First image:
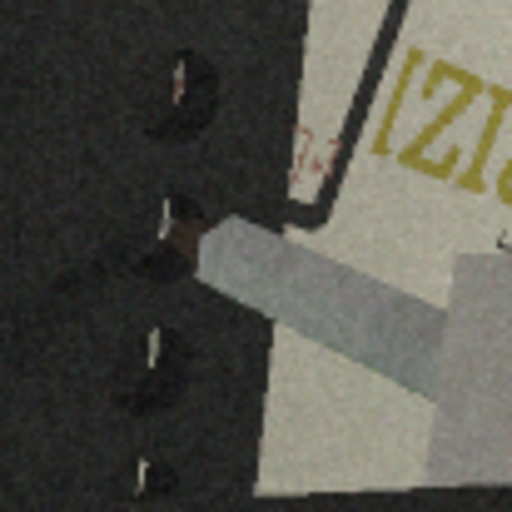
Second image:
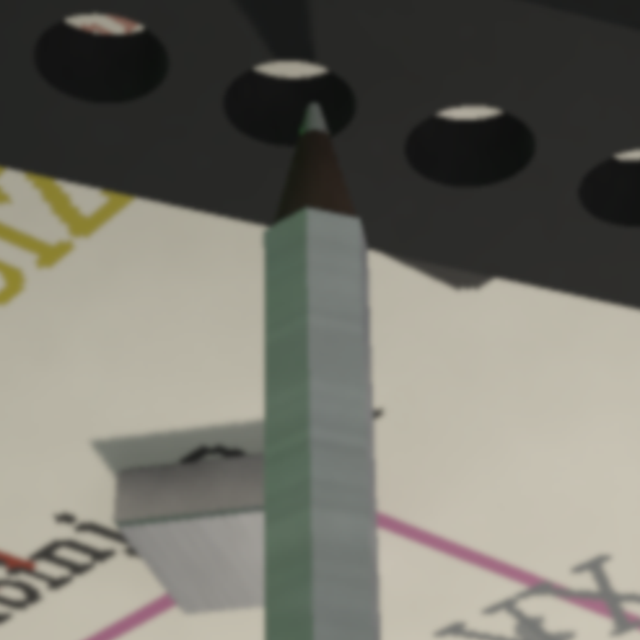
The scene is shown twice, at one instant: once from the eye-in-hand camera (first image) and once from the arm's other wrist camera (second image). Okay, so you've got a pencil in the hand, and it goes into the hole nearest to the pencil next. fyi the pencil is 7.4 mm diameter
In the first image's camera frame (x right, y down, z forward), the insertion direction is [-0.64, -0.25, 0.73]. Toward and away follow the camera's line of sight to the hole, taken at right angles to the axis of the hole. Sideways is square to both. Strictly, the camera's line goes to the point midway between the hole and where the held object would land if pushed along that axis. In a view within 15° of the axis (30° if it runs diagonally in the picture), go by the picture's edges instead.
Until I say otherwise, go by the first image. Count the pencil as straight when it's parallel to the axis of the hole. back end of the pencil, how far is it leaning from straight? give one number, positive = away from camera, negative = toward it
-3°
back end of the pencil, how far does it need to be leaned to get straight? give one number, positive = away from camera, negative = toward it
+3°
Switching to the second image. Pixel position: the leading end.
[313, 107]
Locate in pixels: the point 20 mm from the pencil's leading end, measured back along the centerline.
[318, 345]
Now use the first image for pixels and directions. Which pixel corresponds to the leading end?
[162, 223]
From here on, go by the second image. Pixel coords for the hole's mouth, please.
[289, 105]
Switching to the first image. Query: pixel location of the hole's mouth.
[165, 238]
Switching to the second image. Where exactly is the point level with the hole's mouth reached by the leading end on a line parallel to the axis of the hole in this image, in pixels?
[313, 105]
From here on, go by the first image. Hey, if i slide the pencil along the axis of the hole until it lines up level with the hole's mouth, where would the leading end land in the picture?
[161, 222]
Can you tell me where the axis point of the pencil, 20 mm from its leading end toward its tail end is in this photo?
[282, 280]
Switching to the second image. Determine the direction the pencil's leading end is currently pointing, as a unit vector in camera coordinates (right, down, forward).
[0.02, -0.86, 0.51]
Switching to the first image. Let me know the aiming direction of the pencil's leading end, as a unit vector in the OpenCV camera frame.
[-0.61, -0.22, 0.76]
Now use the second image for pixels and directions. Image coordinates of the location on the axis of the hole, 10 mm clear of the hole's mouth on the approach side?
[285, 222]
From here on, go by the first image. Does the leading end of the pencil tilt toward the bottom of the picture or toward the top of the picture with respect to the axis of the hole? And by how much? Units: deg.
0 deg
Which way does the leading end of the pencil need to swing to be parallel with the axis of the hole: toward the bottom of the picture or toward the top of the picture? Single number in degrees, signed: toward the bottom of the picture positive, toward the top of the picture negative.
0
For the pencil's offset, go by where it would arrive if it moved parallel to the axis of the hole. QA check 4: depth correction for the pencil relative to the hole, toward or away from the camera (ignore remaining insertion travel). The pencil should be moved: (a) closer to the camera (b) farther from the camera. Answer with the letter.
b
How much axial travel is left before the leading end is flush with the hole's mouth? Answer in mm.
0.2 mm
